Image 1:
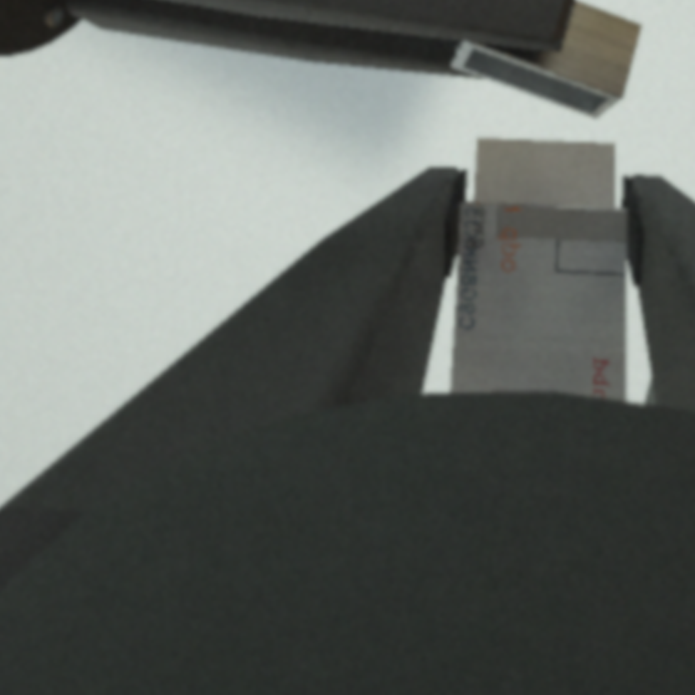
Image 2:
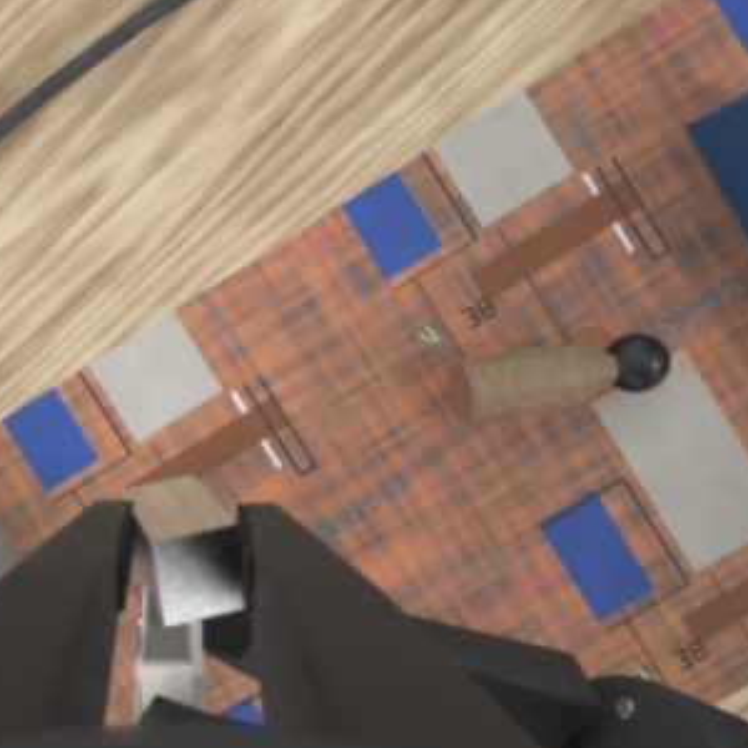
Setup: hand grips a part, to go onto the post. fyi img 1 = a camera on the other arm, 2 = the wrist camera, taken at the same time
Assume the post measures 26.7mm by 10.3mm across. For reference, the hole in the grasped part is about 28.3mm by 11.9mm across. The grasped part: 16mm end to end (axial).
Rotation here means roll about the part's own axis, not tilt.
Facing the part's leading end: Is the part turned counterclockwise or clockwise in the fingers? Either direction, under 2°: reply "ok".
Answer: clockwise
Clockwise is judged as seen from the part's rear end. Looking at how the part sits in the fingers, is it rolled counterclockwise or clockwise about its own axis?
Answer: counterclockwise
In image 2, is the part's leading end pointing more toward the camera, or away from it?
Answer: away
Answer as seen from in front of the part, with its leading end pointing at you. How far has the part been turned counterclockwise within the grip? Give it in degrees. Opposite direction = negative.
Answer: -14
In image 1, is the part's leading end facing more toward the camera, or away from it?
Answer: toward
